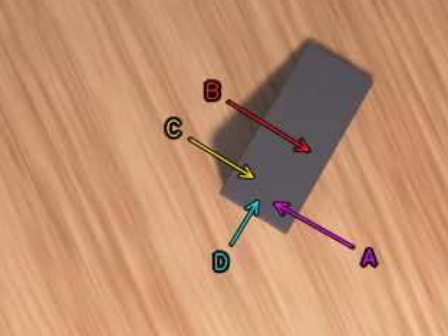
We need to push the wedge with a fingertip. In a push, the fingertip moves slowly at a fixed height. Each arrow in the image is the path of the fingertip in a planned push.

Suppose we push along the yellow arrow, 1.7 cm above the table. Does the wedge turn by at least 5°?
Yes
